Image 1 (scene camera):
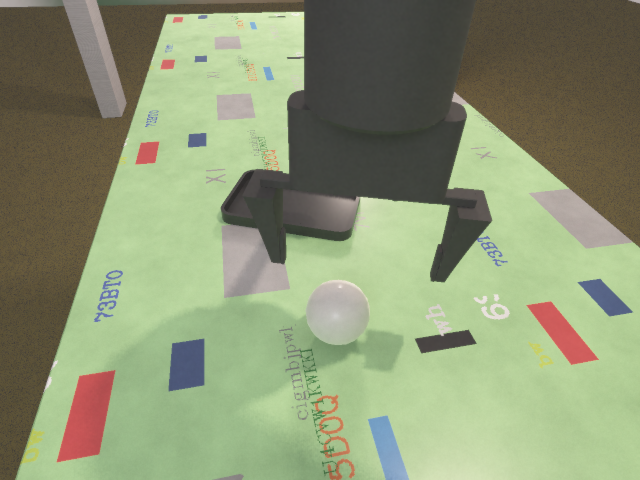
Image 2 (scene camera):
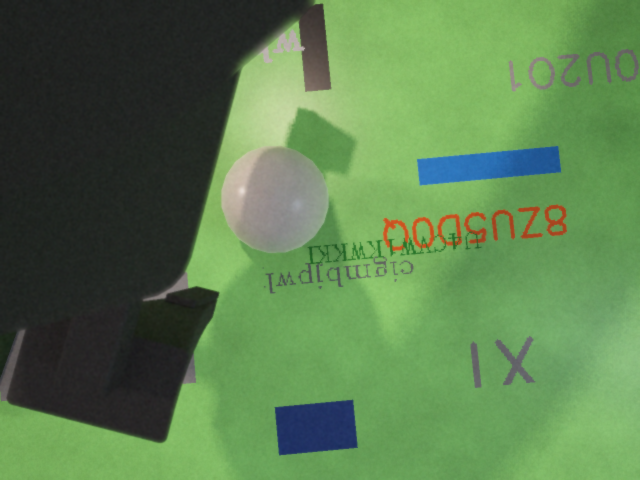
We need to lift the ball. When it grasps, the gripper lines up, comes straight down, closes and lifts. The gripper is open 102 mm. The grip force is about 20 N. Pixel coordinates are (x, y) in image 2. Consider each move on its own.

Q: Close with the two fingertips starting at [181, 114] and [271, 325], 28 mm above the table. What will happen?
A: A finger catches its edge, and pushes it aside.

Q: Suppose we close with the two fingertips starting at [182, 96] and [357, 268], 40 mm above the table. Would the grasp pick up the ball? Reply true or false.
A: false

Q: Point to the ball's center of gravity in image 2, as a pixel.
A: [275, 200]

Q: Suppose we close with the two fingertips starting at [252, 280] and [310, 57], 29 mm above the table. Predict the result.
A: It's held firmly, and lifts cleanly.

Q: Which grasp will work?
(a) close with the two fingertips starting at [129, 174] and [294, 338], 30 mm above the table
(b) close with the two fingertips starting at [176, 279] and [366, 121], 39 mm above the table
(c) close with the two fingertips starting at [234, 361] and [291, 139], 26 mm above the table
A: (c)
